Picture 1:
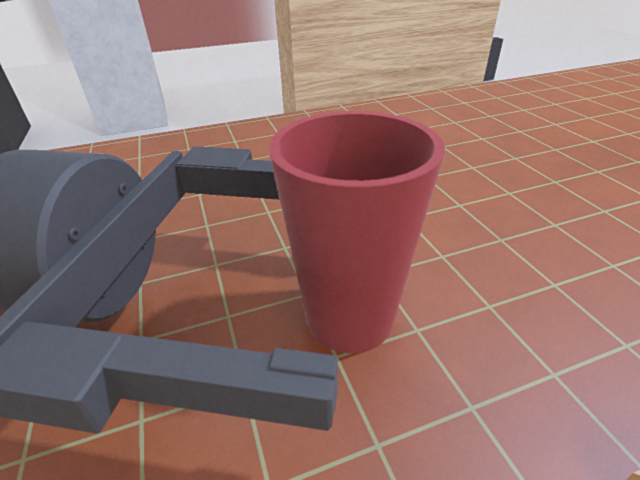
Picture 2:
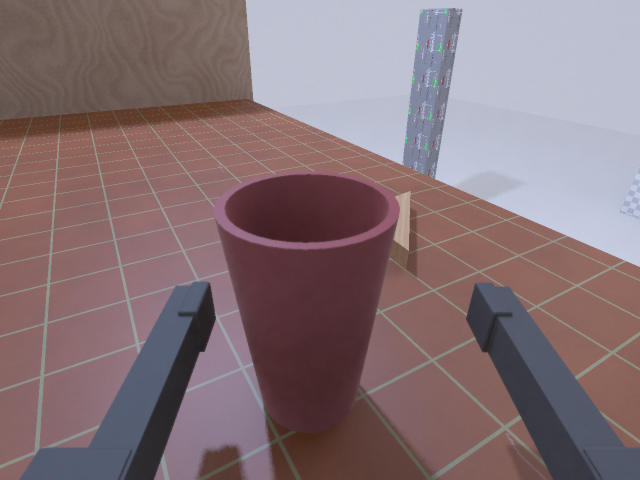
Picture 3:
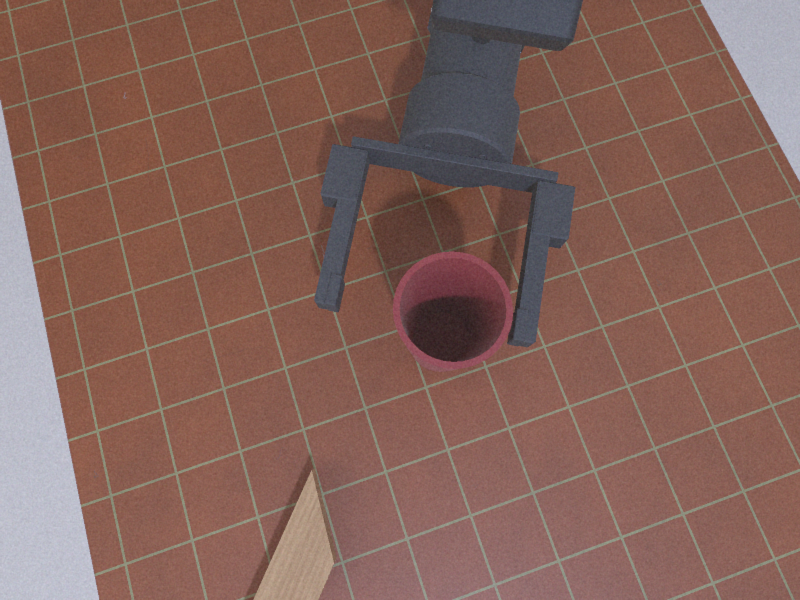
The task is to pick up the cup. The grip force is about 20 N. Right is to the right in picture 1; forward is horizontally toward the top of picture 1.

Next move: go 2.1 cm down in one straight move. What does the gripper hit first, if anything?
The table
